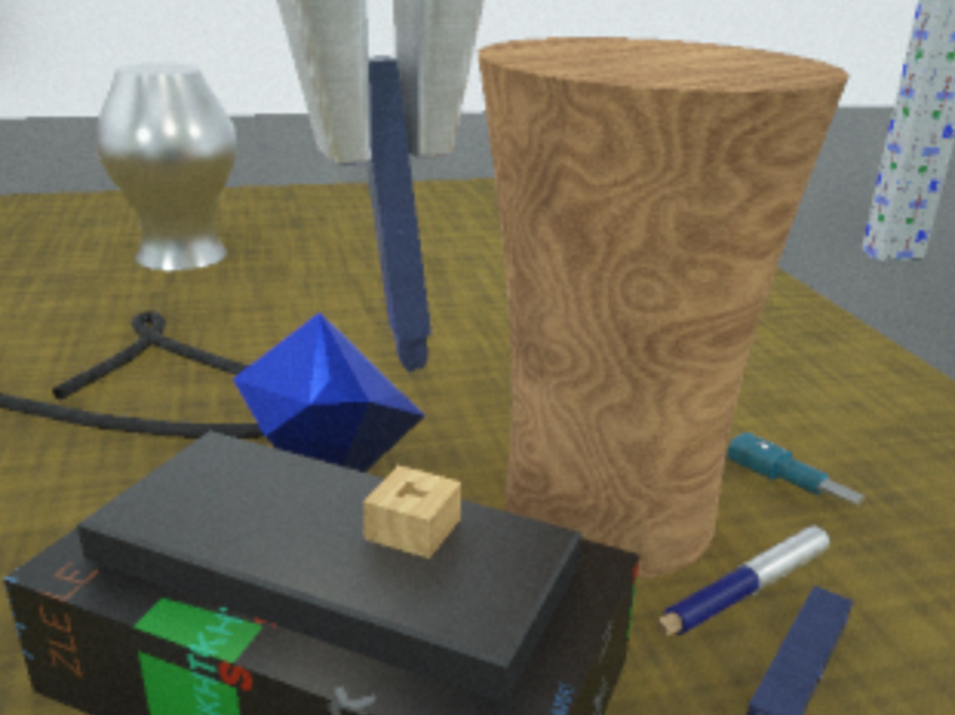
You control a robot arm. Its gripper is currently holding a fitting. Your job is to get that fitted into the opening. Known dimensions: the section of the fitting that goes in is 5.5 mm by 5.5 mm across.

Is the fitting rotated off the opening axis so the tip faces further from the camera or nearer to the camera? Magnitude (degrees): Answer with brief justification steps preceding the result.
If it were straight, the fitting would be seen about 63° from end-on
It's seen about 66° from end-on
Its top leans 66 - 63 = 3° further from the camera, so its tip points nearer to the camera
So: 3° nearer
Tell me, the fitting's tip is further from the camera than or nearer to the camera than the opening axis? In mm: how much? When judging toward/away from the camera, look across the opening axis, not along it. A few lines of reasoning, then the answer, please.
Tip at (415, 368), opening at (413, 491)
Gap along the axis ≈ 28.1 mm
Pushed straight in, it lands at (415, 488)
Its miss has a component of 3.0 px further from the camera
Scale that way ≈ 2.7 px/mm
Offset = 3.0 / 2.7 = 1.1 mm
So: 1.1 mm further
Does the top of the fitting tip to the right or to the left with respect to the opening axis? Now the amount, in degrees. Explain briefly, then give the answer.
Tip at (415, 368)
50 mm back along its center line: (379, 107)
If it were straight, that would be at (414, 108)
The difference has a component of 34.7 px to the left
At about 5.84 px/mm, that's 34.7 / 5.84 = 5.9 mm
Its top leans asin(5.9 / 50) = 7° that way, so its tip points to the right
So: 7° left
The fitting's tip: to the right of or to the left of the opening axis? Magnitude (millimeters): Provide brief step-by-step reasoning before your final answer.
Tip at (415, 368), opening at (413, 491)
Gap along the axis ≈ 28.1 mm
Pushed straight in, it lands at (415, 488)
Its miss has a component of 2.6 px to the right
Scale that way ≈ 4.8 px/mm
Offset = 2.6 / 4.8 = 0.5 mm
So: 0.5 mm right
